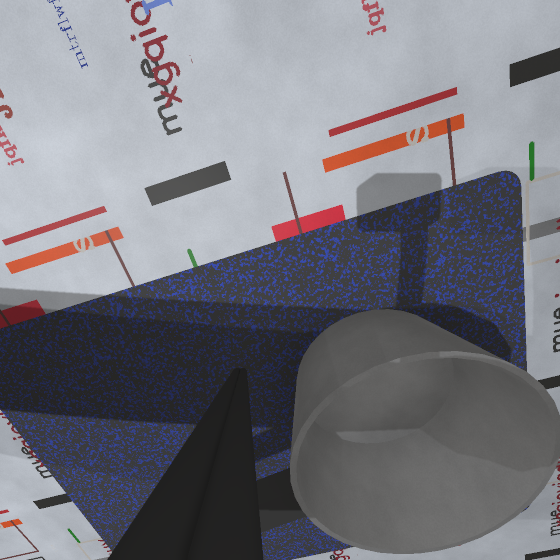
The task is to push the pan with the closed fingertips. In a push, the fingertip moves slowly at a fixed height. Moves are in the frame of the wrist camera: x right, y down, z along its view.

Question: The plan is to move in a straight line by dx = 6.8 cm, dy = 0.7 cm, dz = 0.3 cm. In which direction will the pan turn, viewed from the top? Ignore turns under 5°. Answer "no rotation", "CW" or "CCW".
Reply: CW

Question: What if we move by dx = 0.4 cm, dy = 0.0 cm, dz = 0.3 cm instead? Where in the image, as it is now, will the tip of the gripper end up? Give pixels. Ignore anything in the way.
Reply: (248, 369)

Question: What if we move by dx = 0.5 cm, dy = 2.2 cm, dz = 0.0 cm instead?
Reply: (248, 409)

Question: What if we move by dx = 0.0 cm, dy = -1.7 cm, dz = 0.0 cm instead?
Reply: (240, 340)

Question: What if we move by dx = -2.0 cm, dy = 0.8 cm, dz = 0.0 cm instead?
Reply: (205, 384)
